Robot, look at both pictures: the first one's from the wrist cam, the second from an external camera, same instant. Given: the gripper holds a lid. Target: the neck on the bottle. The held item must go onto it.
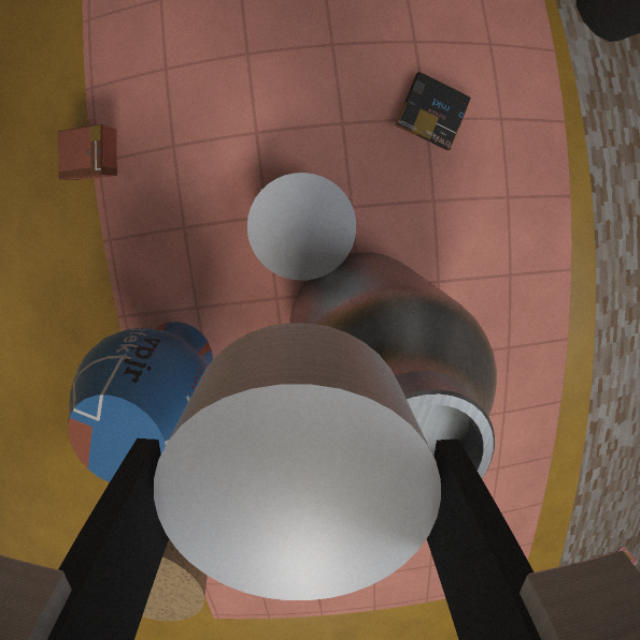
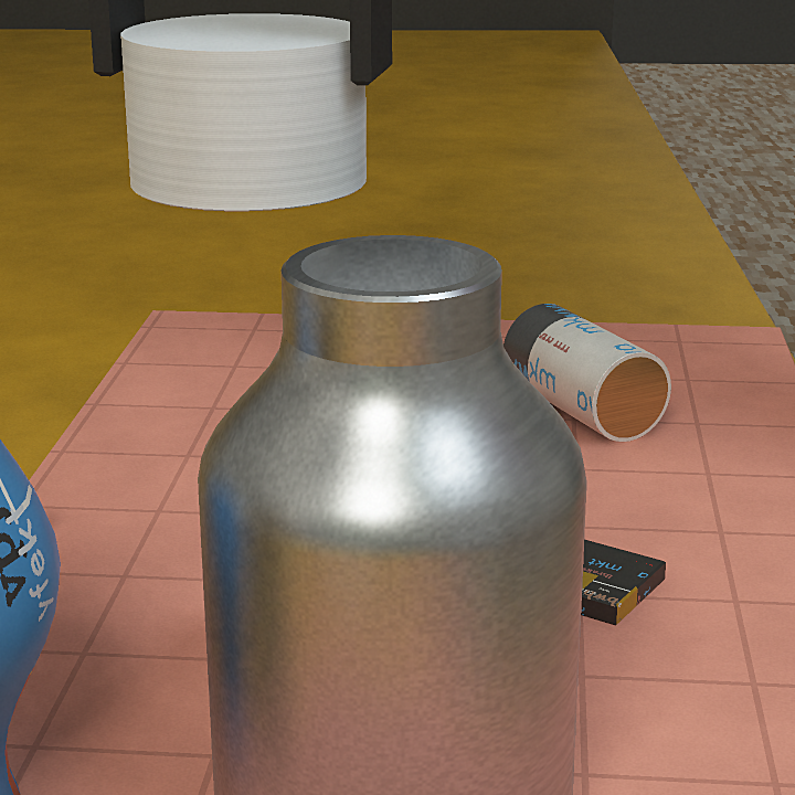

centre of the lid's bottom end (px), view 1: (298, 425)
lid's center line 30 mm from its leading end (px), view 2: (243, 35)
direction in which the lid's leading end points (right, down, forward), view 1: [0.00, -0.27, 0.96]
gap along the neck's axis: 1.05 cm
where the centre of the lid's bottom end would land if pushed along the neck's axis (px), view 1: (298, 404)
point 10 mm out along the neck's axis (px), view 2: (391, 214)
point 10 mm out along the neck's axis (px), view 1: (432, 482)

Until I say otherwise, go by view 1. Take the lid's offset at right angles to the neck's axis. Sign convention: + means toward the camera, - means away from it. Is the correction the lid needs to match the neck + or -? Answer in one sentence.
The correction is -.

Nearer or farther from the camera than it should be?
nearer

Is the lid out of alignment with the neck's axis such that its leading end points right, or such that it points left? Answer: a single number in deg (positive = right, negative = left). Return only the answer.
0
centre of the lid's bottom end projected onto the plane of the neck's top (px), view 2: (250, 229)
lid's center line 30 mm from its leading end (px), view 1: (296, 511)
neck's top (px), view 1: (423, 461)
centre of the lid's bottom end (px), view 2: (249, 181)
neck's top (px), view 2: (391, 264)
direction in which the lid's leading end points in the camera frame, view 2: [0.00, 0.93, 0.37]

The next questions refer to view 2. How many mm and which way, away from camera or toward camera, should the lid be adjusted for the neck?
26.5 mm toward the camera.
